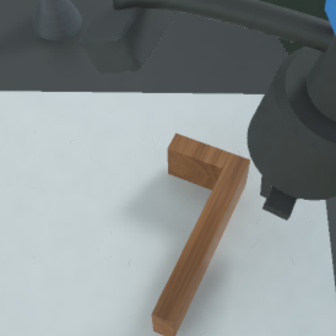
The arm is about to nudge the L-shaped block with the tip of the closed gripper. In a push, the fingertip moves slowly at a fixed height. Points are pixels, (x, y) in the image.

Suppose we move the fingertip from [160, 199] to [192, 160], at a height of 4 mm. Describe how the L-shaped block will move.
It slides, and turns clockwise by about 10° (seen from above).
